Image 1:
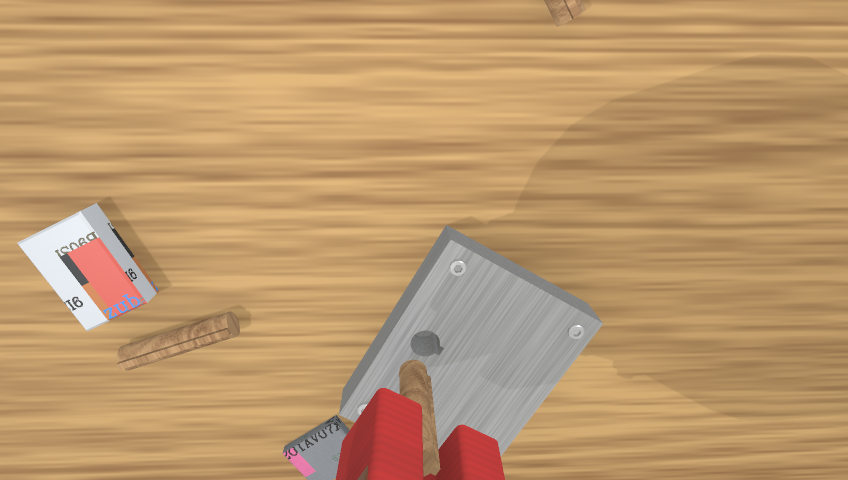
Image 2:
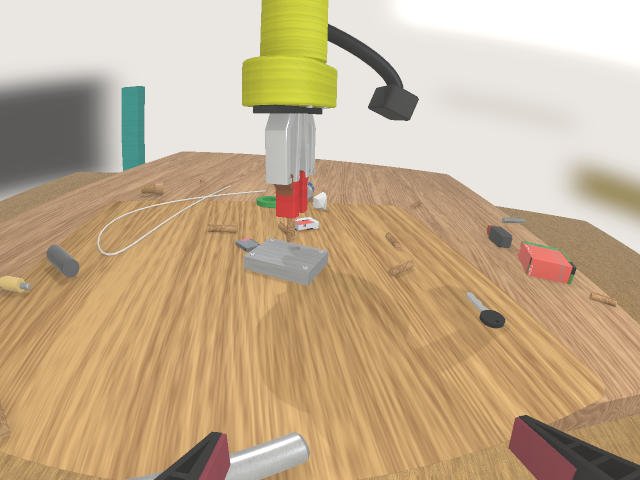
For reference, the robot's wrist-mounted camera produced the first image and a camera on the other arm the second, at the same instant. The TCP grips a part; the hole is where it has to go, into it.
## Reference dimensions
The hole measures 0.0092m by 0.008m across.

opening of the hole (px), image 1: [425, 343]
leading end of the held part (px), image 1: [413, 371]
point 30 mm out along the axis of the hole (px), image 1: [432, 415]
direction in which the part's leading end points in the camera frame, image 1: [-0.04, -0.33, 0.94]
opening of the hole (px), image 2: [295, 248]
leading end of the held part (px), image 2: [290, 240]
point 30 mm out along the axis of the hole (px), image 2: [297, 217]
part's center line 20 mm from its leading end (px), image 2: [291, 220]
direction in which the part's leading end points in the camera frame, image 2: [-0.08, 0.93, 0.37]
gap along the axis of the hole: 6 mm
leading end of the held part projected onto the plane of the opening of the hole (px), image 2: [290, 246]
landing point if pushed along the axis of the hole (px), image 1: [412, 359]

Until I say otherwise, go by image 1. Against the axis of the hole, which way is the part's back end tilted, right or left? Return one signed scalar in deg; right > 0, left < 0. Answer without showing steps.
0

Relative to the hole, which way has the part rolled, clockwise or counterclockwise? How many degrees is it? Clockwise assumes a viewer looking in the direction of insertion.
0°

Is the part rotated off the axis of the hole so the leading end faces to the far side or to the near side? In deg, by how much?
0°

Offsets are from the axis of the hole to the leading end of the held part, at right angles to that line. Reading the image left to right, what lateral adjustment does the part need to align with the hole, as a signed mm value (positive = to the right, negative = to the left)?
+4 mm

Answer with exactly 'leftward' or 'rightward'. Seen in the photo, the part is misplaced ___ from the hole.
leftward

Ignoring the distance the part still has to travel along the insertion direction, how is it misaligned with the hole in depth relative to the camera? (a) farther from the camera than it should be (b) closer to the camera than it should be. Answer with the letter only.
a
